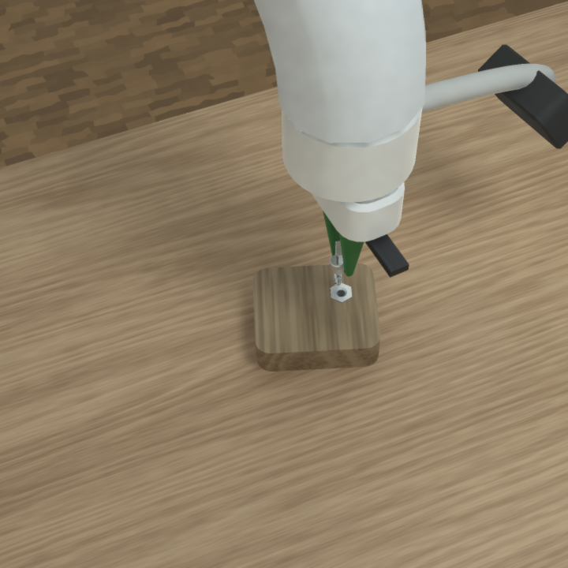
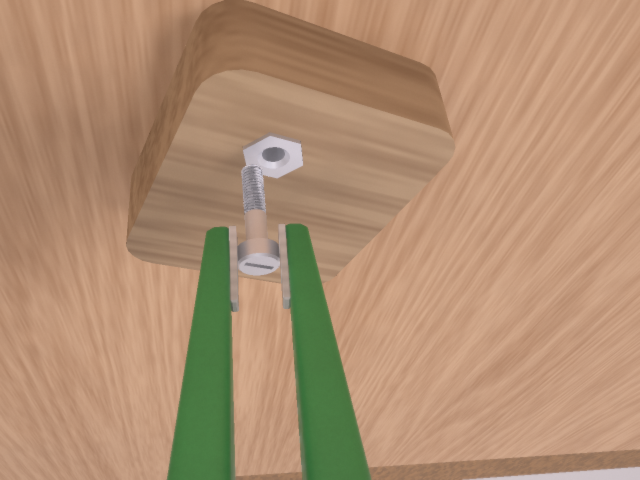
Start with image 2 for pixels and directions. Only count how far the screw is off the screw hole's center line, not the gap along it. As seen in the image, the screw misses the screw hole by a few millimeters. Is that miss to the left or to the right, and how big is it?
To the left, 5.3 mm
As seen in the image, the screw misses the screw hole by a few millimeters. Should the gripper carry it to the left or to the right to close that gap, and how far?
To the right, 5.3 mm
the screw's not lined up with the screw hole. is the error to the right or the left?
to the left
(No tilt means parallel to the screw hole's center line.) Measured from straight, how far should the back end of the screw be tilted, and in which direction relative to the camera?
2°, toward the camera
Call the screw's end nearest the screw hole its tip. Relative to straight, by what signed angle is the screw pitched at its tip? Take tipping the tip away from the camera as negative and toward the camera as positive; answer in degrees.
+2°
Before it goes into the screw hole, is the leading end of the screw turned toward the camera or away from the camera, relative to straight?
toward
